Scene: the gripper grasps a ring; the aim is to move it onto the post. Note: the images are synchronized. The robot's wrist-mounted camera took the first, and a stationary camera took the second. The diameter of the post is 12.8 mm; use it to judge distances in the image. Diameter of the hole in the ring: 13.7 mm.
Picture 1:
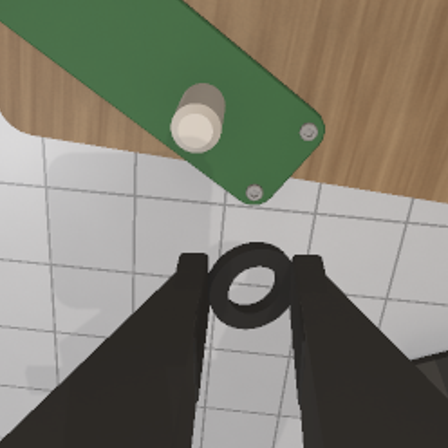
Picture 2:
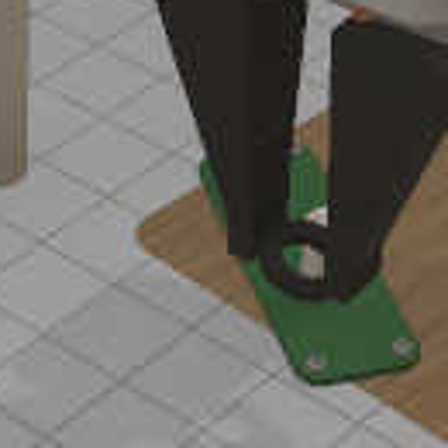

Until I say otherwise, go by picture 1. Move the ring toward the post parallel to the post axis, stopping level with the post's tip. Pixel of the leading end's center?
(249, 257)
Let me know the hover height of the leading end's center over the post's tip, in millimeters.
12.9 mm
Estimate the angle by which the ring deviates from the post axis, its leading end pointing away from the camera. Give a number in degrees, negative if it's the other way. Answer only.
+2
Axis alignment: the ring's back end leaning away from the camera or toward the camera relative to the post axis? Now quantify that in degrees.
toward, 2°
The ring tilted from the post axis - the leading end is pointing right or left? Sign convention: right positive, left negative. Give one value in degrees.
-19
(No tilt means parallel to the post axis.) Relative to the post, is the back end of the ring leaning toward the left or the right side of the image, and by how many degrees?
Toward the right side, 19 degrees
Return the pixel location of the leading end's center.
(249, 282)
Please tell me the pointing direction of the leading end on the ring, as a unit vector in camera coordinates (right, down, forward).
[-0.25, -0.46, 0.85]
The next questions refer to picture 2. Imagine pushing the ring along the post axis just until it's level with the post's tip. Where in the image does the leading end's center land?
(299, 305)
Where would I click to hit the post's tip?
(329, 215)
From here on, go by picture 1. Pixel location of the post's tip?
(195, 131)
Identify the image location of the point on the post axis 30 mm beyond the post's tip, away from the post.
(182, 174)
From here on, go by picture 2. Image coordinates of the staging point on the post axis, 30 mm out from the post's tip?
(336, 121)
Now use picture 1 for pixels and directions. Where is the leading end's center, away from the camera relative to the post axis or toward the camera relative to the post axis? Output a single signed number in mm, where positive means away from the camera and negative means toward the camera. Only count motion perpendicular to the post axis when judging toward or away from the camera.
+34.0
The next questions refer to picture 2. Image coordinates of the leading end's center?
(302, 265)
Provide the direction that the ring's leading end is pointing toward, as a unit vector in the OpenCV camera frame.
[-0.24, 0.50, 0.83]
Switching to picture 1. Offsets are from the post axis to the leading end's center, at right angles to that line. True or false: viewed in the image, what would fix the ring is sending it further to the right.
False
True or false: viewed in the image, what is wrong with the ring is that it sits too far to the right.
True
